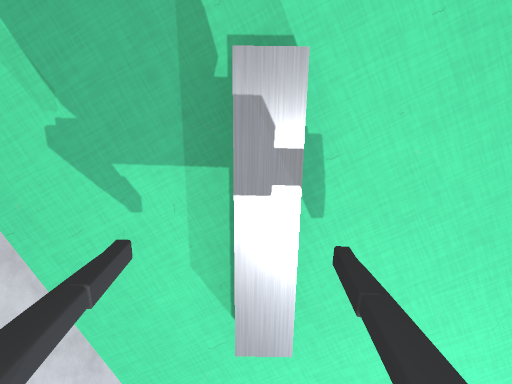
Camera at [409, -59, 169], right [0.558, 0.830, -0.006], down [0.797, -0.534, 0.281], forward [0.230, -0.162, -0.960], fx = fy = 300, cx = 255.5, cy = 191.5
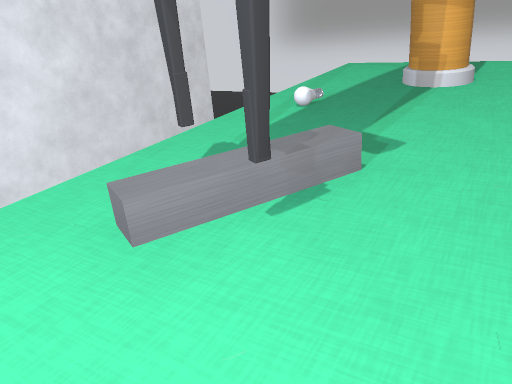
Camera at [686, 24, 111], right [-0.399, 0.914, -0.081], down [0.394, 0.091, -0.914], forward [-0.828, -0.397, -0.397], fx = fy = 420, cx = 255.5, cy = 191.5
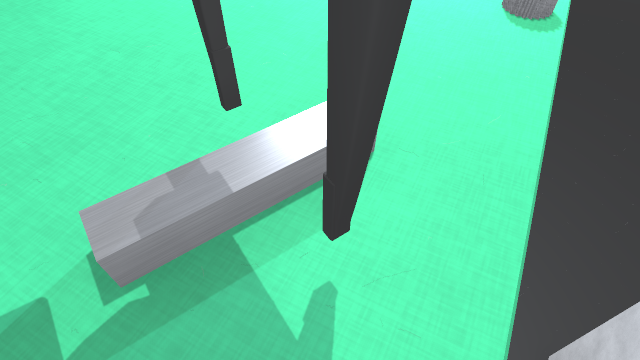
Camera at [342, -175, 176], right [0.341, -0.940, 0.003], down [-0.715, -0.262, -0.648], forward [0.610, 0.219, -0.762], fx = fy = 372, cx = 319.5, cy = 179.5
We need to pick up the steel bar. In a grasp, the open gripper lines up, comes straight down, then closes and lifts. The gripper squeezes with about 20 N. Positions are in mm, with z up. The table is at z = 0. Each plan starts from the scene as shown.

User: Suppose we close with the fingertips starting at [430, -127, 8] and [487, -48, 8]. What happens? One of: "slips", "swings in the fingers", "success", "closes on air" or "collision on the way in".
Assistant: success

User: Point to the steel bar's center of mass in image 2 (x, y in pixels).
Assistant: [247, 175]

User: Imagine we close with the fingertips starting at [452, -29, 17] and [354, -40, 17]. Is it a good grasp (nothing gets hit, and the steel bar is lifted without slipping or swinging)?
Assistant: No

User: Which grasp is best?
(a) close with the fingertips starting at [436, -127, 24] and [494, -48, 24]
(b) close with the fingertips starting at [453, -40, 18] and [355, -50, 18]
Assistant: (a)

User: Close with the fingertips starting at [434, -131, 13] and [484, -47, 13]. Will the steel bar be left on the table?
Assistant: No.

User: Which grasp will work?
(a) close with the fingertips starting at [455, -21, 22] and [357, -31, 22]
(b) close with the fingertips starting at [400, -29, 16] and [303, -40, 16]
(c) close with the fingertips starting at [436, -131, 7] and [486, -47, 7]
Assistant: (c)

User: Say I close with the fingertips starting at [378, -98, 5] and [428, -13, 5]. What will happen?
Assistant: It swings in the fingers, since they grip too far from its center of mass.

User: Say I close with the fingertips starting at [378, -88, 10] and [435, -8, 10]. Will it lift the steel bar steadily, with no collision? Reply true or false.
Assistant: false

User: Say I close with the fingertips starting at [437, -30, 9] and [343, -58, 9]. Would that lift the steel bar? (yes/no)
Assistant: no

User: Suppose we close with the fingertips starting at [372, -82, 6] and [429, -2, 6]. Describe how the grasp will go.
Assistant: It swings in the fingers, since they grip too far from its center of mass.
